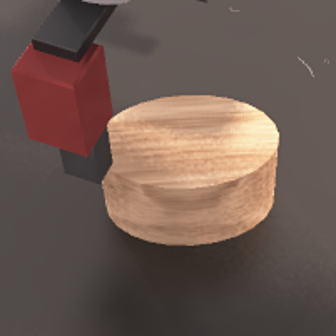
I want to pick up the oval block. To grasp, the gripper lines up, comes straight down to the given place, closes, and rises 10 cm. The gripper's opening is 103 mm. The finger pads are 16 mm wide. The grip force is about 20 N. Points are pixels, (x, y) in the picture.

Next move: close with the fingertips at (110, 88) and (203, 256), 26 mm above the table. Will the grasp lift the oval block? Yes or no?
Yes
